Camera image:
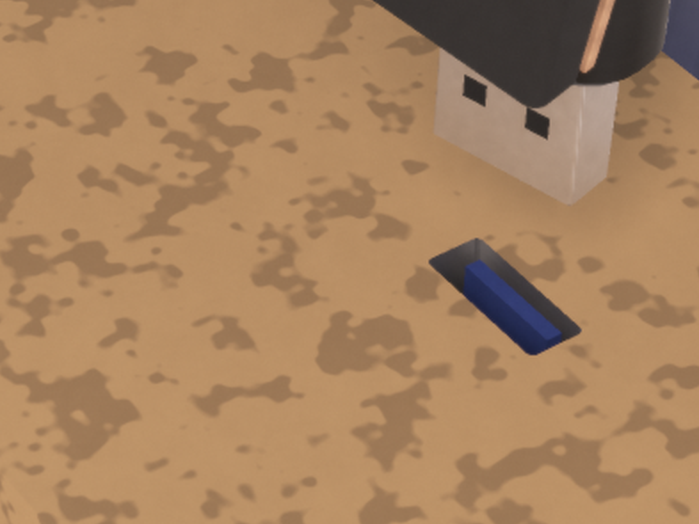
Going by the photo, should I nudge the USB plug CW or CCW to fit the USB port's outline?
Nudge it 15° CW.
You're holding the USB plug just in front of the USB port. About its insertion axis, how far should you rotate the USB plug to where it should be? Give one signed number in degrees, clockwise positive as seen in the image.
+15°
